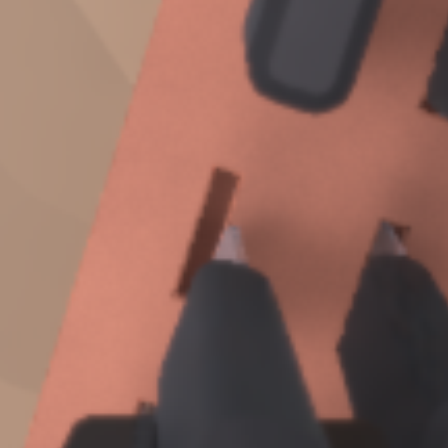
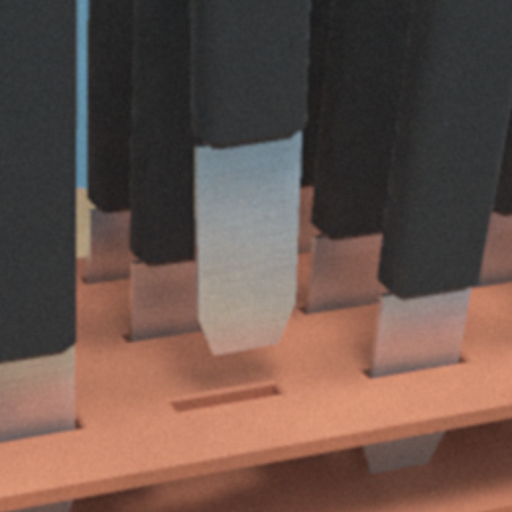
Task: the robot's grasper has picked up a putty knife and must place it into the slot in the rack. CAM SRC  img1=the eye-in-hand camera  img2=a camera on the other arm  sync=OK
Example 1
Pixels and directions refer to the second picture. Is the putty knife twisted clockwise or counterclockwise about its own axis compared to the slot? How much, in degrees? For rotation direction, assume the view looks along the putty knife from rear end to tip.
3° clockwise
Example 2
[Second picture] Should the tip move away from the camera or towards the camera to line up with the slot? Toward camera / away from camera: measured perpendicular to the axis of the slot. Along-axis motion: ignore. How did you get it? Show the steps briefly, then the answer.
Tip at [245, 348], slot at [226, 396]
Gap along the axis ≈ 8.2 mm
Pushed straight in, it lands at [242, 387]
Its miss has a component of 9.4 px away from the camera
Scale that way ≈ 2.88 px/mm
Offset = 9.4 / 2.88 = 3.3 mm
Final answer: Towards
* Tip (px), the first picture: [209, 275]
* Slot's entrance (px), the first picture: [207, 236]
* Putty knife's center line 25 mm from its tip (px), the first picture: [213, 309]
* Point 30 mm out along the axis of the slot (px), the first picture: [203, 279]
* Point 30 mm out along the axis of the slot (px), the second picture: [237, 244]
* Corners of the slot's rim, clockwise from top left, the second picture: [169, 399], [274, 381], [283, 392], [177, 410]
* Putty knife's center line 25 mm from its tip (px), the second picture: [247, 220]
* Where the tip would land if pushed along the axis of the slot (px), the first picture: [210, 264]
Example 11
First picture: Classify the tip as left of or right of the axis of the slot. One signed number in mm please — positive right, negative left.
+0.5
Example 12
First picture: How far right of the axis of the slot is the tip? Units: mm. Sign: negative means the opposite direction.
+0.5
